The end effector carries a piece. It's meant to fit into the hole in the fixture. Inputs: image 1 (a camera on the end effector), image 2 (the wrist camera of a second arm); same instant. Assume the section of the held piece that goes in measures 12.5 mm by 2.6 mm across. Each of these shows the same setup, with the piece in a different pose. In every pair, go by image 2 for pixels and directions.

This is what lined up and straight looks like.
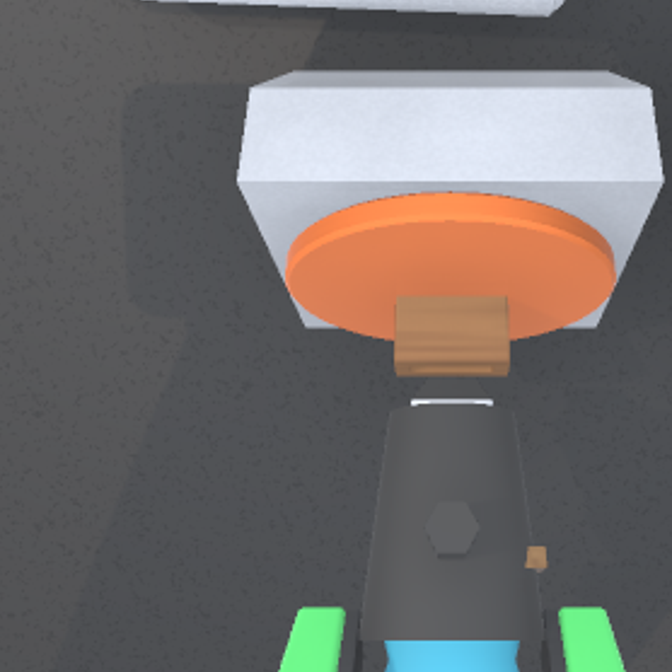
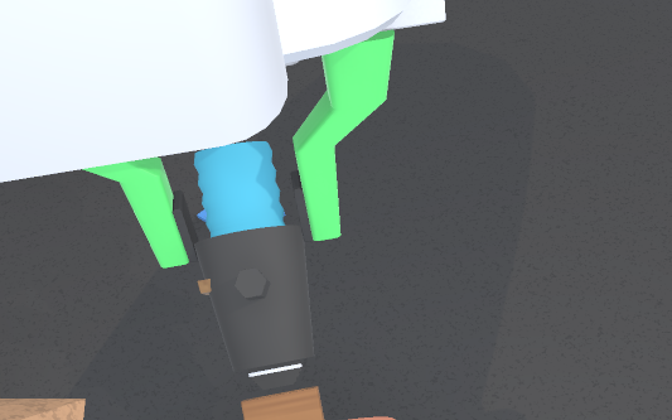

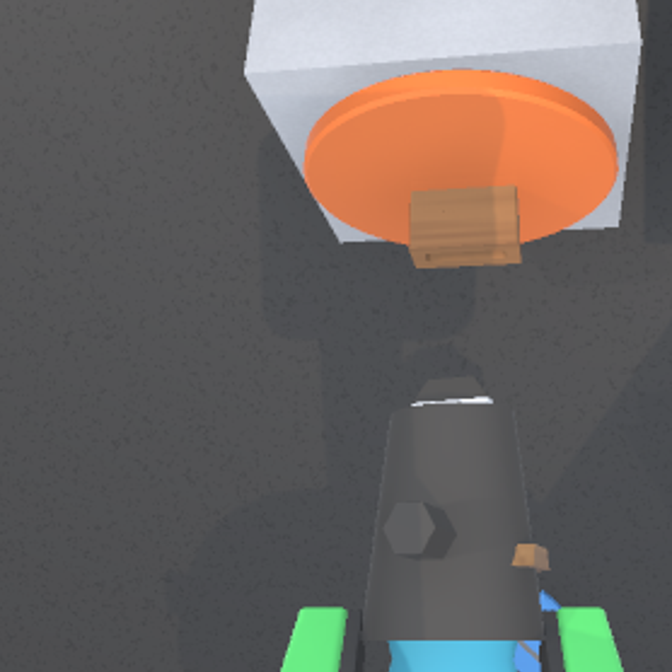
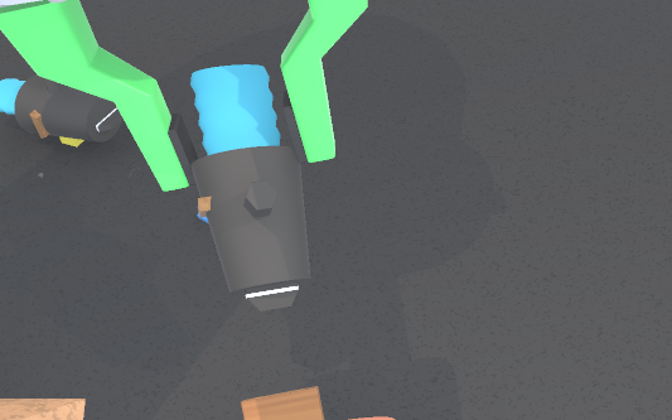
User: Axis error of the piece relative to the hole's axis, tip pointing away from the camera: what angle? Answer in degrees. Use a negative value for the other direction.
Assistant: 0
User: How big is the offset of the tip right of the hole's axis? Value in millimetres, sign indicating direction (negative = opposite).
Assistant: 2.8
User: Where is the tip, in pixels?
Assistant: [275, 309]
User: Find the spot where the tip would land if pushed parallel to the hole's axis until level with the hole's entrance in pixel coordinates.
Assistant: [291, 391]

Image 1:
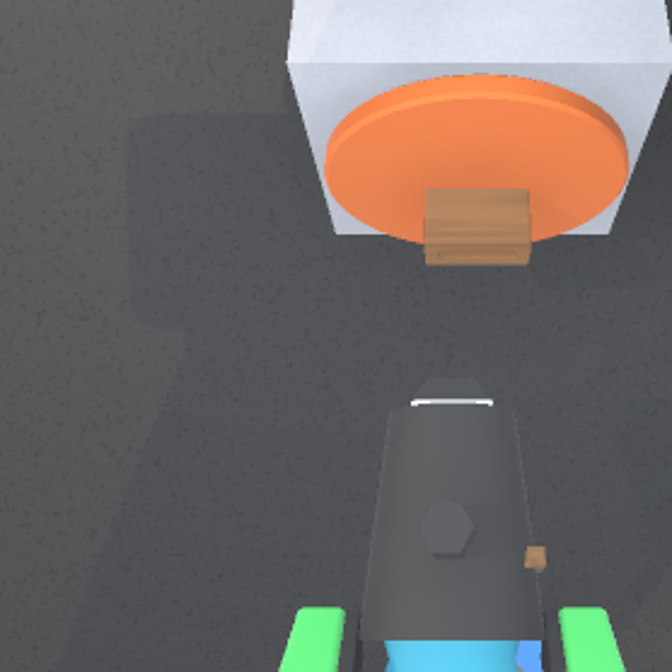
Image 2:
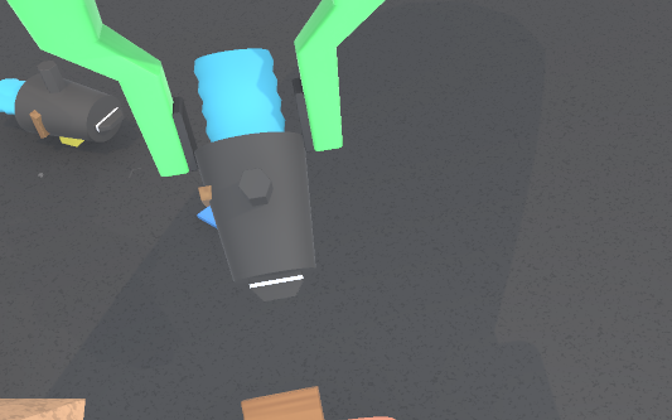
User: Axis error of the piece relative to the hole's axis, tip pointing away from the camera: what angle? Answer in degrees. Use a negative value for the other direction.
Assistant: 0
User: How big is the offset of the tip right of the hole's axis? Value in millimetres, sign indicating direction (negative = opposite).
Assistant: 4.2
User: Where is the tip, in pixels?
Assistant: [279, 298]
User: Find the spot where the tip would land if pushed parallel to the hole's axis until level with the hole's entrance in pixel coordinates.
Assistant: [297, 390]
